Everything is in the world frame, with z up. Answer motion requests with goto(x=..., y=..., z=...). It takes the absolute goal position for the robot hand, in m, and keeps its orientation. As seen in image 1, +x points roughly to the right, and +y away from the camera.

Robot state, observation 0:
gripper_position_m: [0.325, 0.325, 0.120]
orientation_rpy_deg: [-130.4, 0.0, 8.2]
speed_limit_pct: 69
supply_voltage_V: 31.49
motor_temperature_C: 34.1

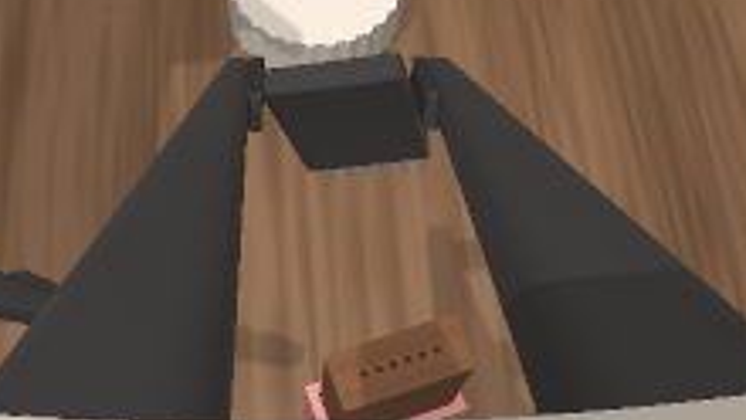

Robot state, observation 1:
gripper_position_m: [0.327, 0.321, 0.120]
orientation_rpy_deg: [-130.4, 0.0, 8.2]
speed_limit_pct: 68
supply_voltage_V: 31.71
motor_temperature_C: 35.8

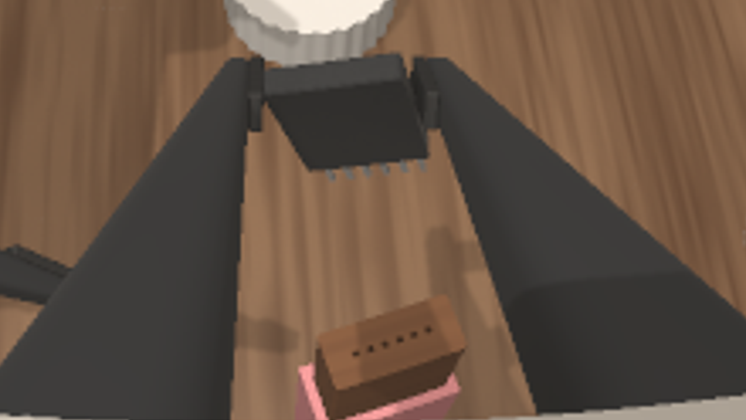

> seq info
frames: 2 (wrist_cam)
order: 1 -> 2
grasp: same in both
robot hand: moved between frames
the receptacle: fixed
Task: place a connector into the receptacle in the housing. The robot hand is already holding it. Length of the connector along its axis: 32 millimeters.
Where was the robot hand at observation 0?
[0.325, 0.325, 0.120]

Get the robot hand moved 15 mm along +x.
goto(x=0.342, y=0.321, z=0.120)
